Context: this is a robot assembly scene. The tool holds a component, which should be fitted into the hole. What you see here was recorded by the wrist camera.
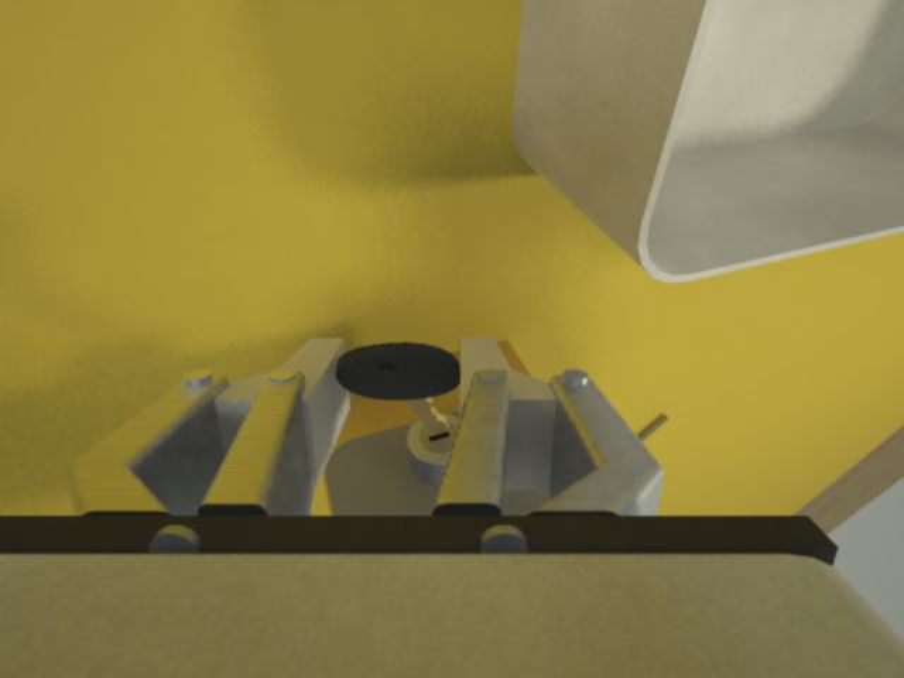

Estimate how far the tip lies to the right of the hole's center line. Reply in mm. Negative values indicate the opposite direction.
1.0
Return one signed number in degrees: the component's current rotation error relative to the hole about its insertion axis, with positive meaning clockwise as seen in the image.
20
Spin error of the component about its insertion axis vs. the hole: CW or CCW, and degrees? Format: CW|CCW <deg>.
CW 20
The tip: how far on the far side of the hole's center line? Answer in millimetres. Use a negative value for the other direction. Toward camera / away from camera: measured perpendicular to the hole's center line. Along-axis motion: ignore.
1.3
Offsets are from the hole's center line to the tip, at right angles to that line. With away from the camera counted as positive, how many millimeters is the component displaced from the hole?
1.3 mm
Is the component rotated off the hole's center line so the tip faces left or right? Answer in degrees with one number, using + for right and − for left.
13
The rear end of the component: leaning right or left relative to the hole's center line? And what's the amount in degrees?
Left, 13 degrees
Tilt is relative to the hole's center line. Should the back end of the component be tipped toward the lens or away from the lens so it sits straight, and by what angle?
Away from the lens, 23°
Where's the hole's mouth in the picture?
(439, 436)
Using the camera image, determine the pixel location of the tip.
(442, 429)
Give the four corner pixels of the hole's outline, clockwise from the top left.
(428, 436), (448, 431), (450, 436), (430, 442)
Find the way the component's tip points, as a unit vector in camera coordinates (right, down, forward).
[0.19, 0.42, 0.89]
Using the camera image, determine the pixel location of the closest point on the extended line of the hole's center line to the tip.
(439, 433)
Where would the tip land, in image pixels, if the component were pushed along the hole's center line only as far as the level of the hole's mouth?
(442, 433)
